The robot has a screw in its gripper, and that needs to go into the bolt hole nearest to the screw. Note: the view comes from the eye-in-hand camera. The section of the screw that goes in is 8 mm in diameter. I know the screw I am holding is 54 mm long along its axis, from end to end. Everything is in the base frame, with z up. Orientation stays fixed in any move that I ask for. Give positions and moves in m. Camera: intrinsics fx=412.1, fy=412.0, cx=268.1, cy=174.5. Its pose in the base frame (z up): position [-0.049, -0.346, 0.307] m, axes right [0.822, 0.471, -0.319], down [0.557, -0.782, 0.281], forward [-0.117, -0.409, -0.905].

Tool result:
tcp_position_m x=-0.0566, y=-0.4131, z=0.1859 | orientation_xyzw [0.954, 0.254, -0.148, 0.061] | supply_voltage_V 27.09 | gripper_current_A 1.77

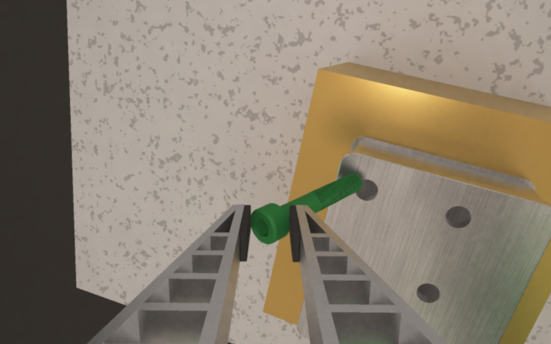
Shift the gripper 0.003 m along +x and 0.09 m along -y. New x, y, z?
x=-0.0536, y=-0.5031, z=0.1859
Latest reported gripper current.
1.77 A
